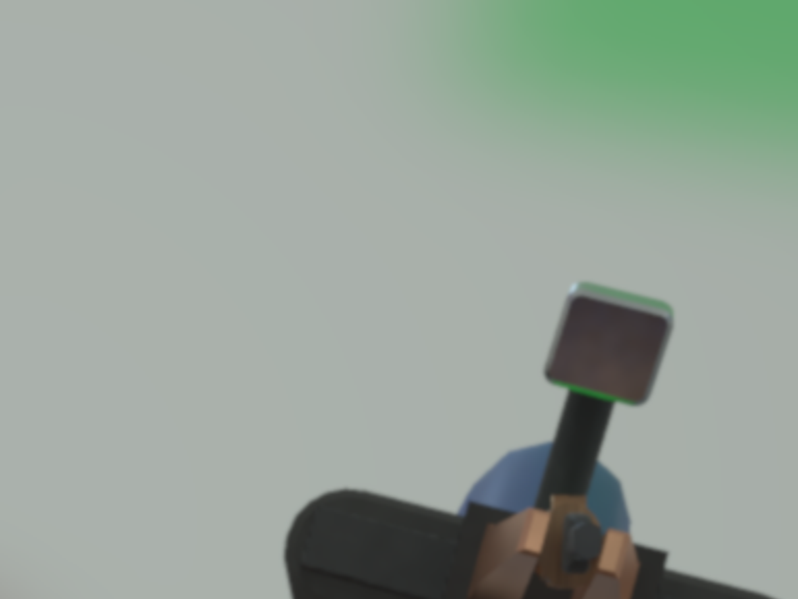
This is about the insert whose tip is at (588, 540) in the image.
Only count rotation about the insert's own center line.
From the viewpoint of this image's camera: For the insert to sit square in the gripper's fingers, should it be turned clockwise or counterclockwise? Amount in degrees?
12° clockwise

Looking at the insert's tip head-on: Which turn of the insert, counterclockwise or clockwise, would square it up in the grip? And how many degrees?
12° clockwise

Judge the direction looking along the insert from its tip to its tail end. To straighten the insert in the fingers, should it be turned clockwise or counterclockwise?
clockwise

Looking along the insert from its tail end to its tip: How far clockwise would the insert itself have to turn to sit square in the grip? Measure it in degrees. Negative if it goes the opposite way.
-12
